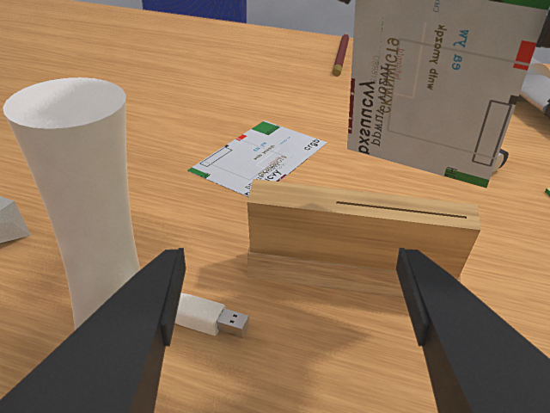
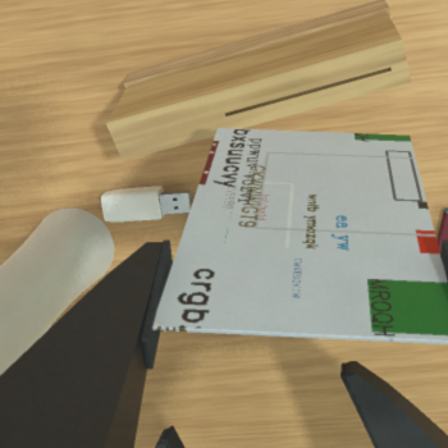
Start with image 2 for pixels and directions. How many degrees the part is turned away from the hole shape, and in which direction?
17.4° clockwise
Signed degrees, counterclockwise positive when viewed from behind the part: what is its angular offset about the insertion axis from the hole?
-17.4
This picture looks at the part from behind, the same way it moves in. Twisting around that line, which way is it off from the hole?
Clockwise.
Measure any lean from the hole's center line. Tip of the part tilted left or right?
Right
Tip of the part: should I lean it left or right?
Left.
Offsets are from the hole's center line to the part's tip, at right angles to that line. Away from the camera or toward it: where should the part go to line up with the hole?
Toward it
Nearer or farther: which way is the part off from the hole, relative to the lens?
Farther
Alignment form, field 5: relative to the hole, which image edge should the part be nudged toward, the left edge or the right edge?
Left edge
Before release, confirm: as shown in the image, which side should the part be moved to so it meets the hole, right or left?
Left
